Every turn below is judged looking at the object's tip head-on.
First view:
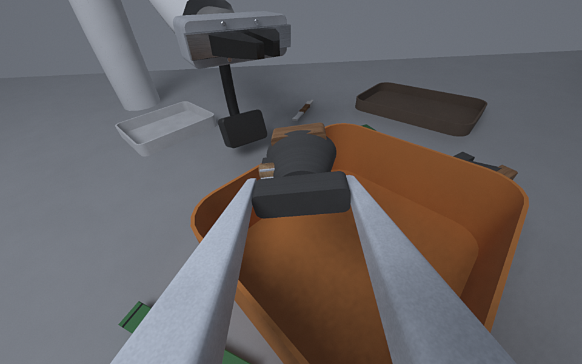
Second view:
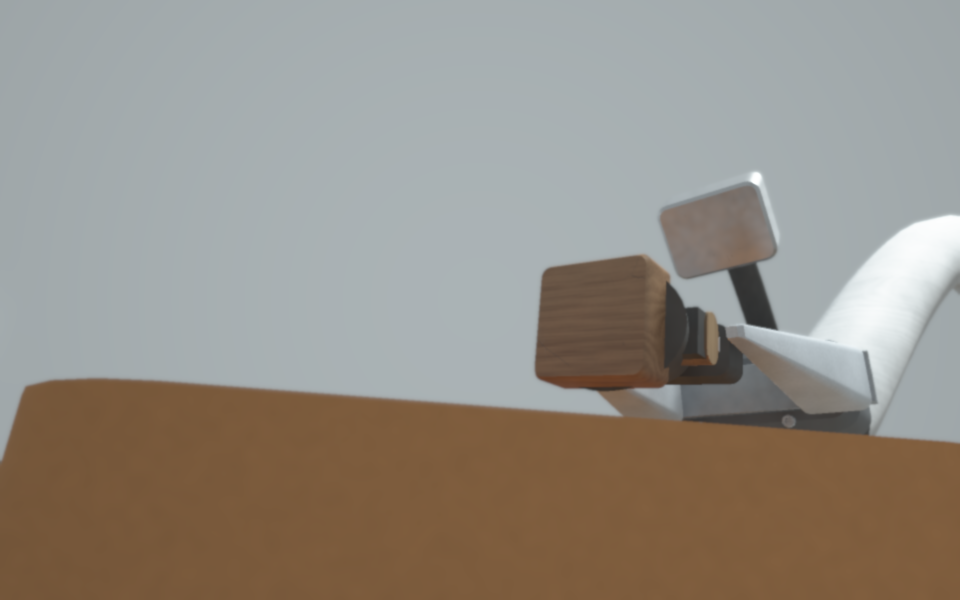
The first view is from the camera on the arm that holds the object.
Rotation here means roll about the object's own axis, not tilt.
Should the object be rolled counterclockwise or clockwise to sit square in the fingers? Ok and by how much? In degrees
counterclockwise, 6°
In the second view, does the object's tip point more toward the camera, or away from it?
toward
